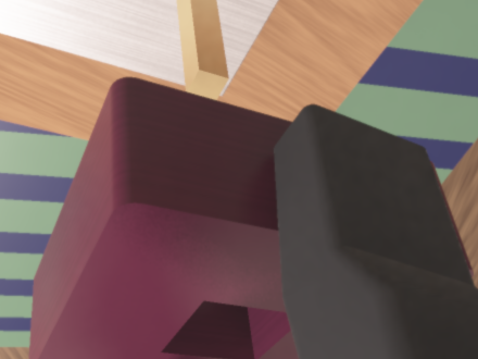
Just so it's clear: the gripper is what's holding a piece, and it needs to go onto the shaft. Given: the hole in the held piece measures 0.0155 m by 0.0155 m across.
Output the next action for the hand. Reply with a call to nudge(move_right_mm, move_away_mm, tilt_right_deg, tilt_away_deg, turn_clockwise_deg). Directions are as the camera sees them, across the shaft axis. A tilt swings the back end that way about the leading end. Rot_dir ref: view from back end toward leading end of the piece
nudge(1.1, 2.1, 0, 0, 0)

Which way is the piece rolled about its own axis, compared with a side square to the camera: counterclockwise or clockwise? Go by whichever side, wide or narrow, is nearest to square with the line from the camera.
clockwise

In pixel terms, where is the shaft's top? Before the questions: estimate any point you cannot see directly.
[207, 86]

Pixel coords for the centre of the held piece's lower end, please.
[218, 227]

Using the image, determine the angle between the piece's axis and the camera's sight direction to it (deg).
54°

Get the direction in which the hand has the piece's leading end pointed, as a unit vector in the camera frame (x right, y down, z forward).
[-0.10, -0.84, 0.53]

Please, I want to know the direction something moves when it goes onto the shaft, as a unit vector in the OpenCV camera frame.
[-0.10, -0.84, 0.53]

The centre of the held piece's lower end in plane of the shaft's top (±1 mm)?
no

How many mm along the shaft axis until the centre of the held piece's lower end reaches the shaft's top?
34 mm

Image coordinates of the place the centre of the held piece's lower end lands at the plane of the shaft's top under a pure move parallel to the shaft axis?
[200, 78]

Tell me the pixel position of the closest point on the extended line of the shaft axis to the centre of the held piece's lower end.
[226, 234]

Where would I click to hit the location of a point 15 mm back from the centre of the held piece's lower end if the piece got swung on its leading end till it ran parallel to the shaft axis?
[229, 312]
